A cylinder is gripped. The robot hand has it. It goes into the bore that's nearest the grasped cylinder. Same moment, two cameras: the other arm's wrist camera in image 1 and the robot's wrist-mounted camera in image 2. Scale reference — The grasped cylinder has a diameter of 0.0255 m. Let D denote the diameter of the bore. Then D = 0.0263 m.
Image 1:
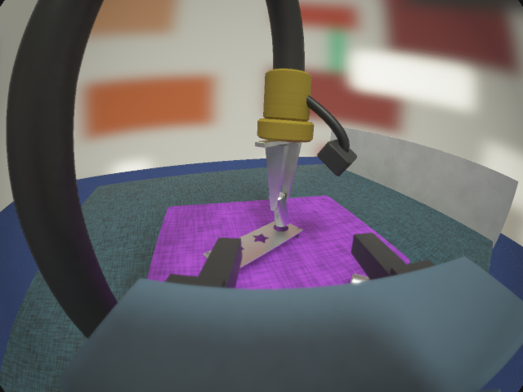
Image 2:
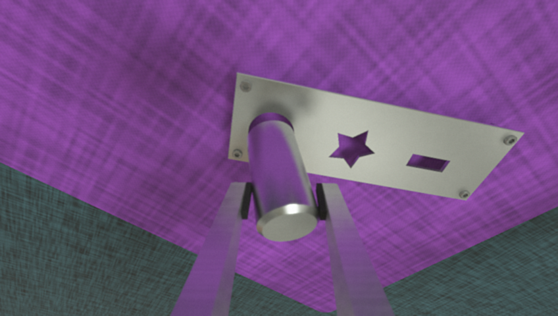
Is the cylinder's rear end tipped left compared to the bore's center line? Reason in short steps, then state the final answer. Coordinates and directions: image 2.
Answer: Tip at (270, 137)
50 mm back along its center line: (288, 220)
If it were straight, that would be at (263, 205)
The difference has a component of 27.2 px right
At about 2.62 px/mm, that's 27.2 / 2.62 = 10.4 mm
Its rear end leans asin(10.4 / 50) = 12° that way, so its tip points left
Answer: No
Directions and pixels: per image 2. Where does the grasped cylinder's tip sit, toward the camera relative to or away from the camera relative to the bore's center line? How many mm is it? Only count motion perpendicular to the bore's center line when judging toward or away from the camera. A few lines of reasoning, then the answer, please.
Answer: Image 2: tip at (270, 137), bore at (271, 133)
Image 1: tip at (282, 223), bore at (280, 227)
Let g be the gap along the axis, d the offset away from image 2's camera, and s the offset to the right in image 2
s ≈ -0.3 mm
In image 2 it looks 2.0 mm out along the axis: 0.49 g + 0.87 d = 2.0
In image 1 it looks 7.2 mm out along the axis: 0.86 g + 0.28 d - 0.44 s = 7.2
Solving: g = 9.1 mm, d = -2.9 mm
Answer: 2.9 mm toward
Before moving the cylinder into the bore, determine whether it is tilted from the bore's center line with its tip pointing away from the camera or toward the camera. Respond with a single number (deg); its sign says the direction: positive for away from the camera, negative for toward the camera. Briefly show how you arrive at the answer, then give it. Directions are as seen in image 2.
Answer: Tip at (270, 137)
50 mm back along its center line: (288, 220)
If it were straight, that would be at (263, 205)
The difference has a component of 16.1 px away from the camera
At about 1.84 px/mm, that's 16.1 / 1.84 = 8.8 mm
Its rear end leans asin(8.8 / 50) = 10° that way, so its tip points toward the camera
Answer: -10
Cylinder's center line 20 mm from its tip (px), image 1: (280, 213)
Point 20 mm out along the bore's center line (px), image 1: (282, 217)
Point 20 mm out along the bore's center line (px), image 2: (269, 153)
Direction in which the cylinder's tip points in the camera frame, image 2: [-0.17, -0.71, 0.69]
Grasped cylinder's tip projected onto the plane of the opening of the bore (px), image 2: (271, 129)
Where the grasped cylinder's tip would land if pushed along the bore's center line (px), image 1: (282, 228)
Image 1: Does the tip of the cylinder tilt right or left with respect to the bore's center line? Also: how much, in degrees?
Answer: 15° right
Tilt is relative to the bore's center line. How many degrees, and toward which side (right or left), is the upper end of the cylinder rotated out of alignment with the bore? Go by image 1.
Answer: 15° to the left
